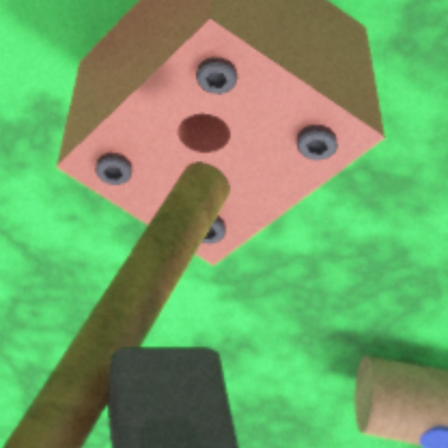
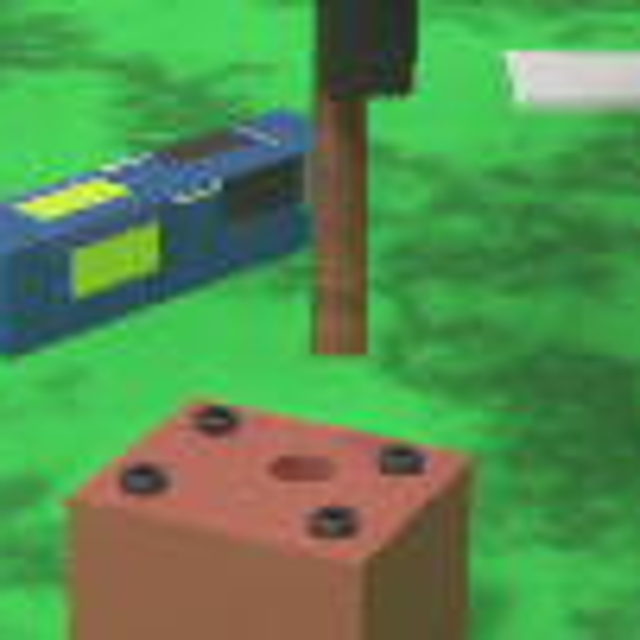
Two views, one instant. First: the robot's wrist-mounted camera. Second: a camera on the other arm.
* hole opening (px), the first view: [203, 133]
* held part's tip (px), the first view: [206, 182]
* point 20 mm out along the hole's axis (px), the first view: [197, 257]
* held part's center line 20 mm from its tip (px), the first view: [131, 303]
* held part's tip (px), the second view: [337, 356]
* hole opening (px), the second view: [302, 468]
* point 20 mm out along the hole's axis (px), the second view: [305, 278]
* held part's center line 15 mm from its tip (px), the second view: [339, 202]
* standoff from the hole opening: 12 mm
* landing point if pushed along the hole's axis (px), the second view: [335, 468]
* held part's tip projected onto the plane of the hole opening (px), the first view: [209, 114]
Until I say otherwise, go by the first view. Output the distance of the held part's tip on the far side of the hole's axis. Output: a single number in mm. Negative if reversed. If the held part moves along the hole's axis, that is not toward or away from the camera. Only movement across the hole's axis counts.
-3
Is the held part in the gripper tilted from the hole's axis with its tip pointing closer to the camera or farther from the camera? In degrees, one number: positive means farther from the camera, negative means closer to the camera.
4
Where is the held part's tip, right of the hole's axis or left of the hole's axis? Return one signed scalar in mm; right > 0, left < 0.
1
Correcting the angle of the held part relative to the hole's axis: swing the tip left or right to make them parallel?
left
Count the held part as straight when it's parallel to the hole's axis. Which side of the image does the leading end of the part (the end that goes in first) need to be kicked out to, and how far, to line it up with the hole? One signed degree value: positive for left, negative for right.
19°
